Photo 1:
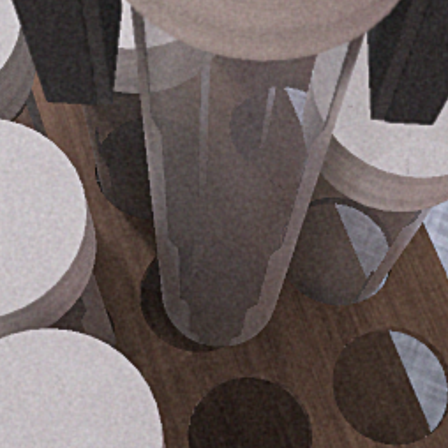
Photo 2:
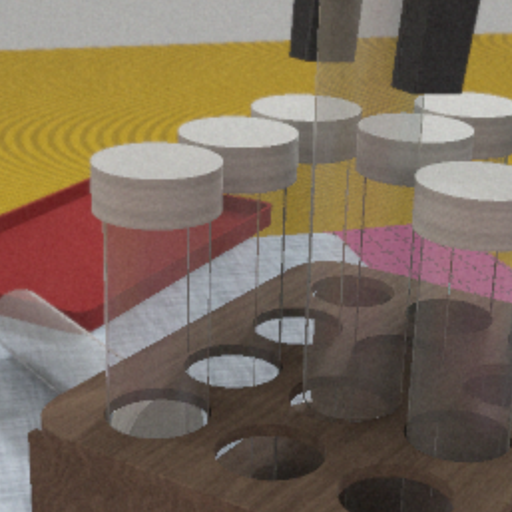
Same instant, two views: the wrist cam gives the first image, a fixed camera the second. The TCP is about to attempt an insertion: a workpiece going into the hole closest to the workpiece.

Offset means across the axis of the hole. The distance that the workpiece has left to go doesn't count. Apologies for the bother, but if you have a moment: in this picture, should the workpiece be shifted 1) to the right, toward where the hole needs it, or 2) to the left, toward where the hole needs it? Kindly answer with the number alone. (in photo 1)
2

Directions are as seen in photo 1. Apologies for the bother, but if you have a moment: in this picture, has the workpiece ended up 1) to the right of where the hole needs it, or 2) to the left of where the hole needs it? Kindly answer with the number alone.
1

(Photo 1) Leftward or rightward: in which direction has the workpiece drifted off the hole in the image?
Rightward
